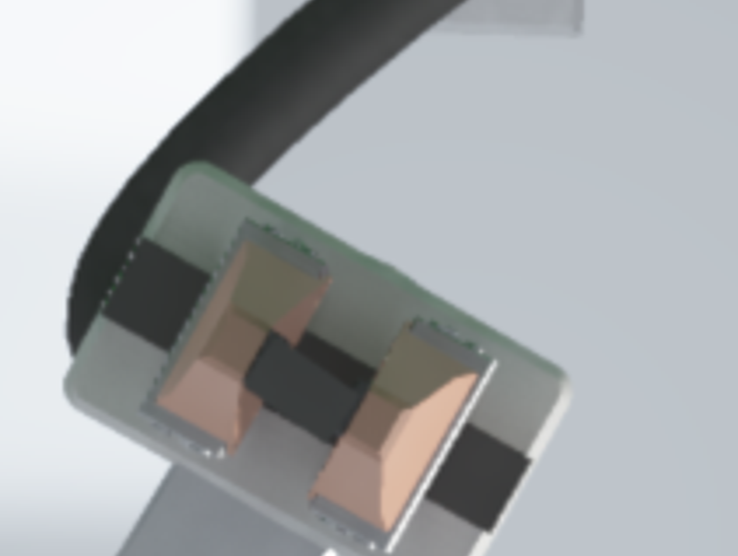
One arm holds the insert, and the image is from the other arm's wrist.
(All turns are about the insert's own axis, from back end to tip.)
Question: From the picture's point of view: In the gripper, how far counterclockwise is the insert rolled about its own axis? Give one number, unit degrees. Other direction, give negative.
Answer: -5.5

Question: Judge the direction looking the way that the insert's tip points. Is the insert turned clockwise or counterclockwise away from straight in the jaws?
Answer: counterclockwise
